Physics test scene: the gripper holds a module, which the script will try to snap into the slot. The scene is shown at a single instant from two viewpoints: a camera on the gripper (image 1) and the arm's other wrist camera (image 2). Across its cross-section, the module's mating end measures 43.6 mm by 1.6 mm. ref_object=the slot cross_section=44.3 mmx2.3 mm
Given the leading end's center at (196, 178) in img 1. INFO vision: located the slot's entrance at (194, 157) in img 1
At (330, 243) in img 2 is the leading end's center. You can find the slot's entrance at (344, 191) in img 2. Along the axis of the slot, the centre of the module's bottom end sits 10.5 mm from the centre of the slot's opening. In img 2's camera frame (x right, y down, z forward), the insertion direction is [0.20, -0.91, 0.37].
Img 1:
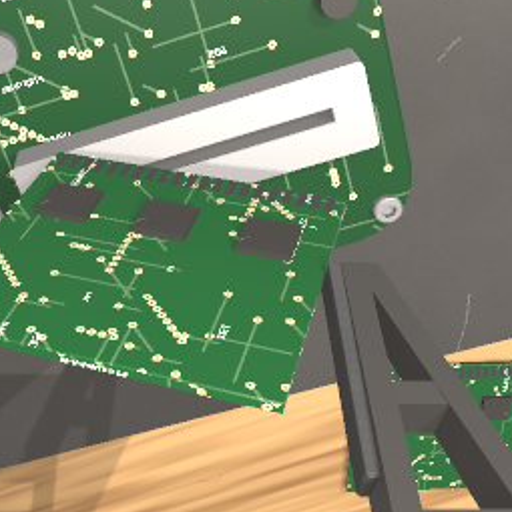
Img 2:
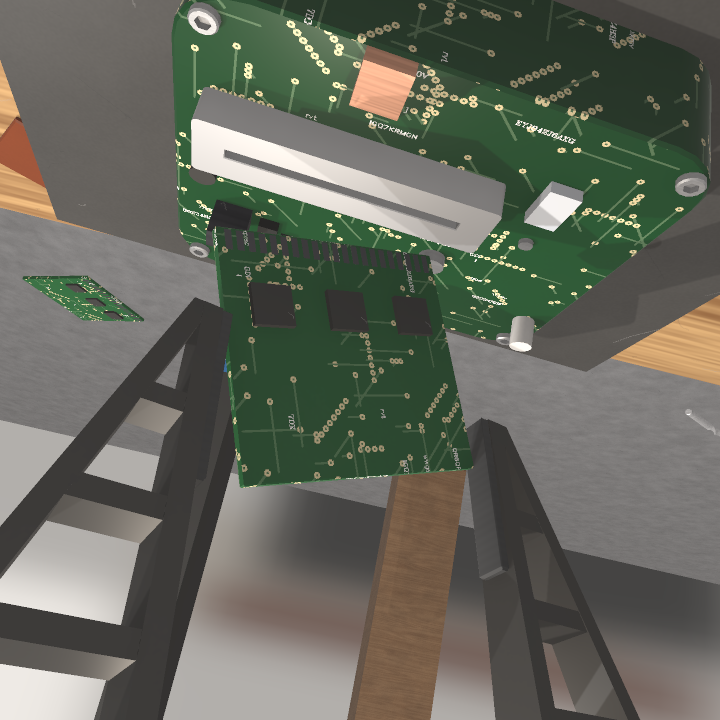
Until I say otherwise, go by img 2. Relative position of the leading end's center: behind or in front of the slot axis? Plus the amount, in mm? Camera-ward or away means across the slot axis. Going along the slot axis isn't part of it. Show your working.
Img 2: leading end at (330, 243), slot at (344, 191)
Img 1: leading end at (196, 178), slot at (194, 157)
Let g be the gap along the axis, d the offset away from img 2's camera, and s the offset to the right in img 2
s ≈ -0.1 mm
In img 2 it looks 9.4 mm out along the axis: 0.82 g + 0.57 d = 9.4
In img 1 it looks 3.1 mm out along the axis: 0.4 g - 0.9 d + 0.19 s = 3.1
Solving: g = 10.6 mm, d = 1.2 mm
=> 1.2 mm behind

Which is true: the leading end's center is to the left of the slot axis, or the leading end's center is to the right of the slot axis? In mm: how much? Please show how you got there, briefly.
Leading end at (330, 243), slot at (344, 191)
Gap along the axis ≈ 10.5 mm
Pushed straight in, it lands at (342, 195)
Its miss has a component of 0.4 px to the left
Scale that way ≈ 5.48 px/mm
Offset = 0.4 / 5.48 = 0.1 mm
=> 0.1 mm left

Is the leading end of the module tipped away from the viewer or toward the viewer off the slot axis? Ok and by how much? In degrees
1° toward

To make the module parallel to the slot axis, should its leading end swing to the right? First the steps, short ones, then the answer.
Leading end at (330, 243)
30 mm back along its center line: (357, 405)
If it were straight, that would be at (291, 400)
The difference has a component of 65.7 px to the right
At about 6.1 px/mm, that's 65.7 / 6.1 = 10.8 mm
Its back end leans asin(10.8 / 30) = 21° that way, so its leading end points to the left
=> Yes

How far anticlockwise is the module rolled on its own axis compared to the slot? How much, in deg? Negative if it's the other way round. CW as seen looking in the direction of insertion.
-18

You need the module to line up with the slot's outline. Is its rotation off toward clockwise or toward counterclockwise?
It's off toward clockwise.
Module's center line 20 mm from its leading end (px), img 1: (152, 254)
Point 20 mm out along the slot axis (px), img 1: (203, 214)
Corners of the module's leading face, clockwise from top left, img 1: (60, 151), (345, 198), (344, 207), (61, 160)
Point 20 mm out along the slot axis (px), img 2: (320, 286)
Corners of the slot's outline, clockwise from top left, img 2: (225, 150), (459, 223), (455, 229), (224, 158)
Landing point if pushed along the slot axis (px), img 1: (191, 150)

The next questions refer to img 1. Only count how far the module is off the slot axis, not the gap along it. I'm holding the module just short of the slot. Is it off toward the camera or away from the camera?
It's off toward the camera.

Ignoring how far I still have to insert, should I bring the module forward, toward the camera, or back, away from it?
I should bring it back.

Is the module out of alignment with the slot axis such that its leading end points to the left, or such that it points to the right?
Right

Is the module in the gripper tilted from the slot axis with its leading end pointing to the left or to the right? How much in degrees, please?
21° right
